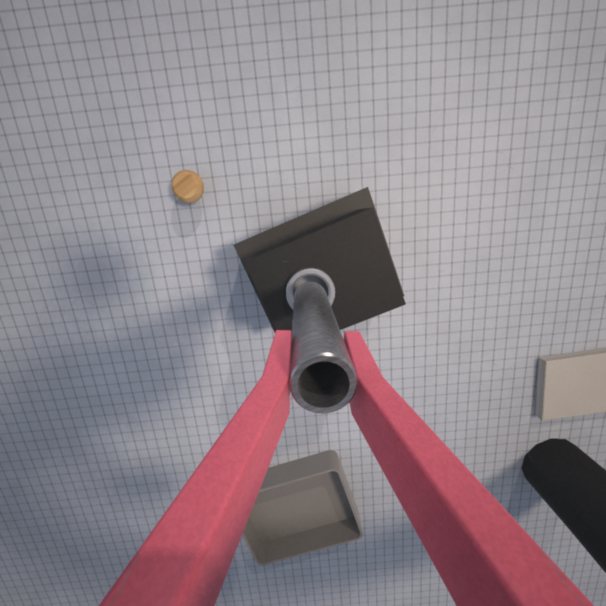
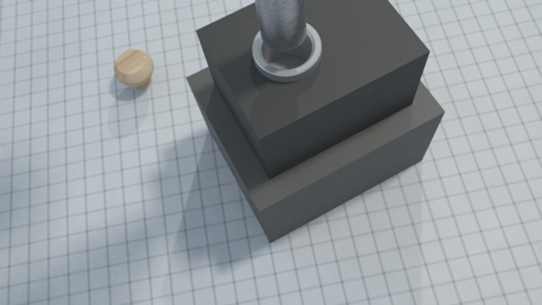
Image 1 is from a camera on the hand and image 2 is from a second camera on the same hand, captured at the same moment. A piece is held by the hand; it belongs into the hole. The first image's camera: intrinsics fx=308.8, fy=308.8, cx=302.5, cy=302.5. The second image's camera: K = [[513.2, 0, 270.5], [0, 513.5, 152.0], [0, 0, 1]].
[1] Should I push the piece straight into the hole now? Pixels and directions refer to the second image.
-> Yes. It's lined up and straight, so push it straight in.
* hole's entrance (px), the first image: [310, 293]
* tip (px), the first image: [310, 297]
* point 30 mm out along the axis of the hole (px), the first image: [313, 310]
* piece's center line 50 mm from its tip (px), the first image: [315, 334]
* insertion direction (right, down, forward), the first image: [-0.02, -0.27, 0.96]
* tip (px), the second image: [283, 32]
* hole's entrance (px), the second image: [286, 46]
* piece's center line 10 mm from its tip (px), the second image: [281, 13]
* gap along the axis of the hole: 8.7 mm
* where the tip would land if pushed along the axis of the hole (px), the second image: [285, 46]
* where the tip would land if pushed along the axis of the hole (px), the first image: [309, 293]
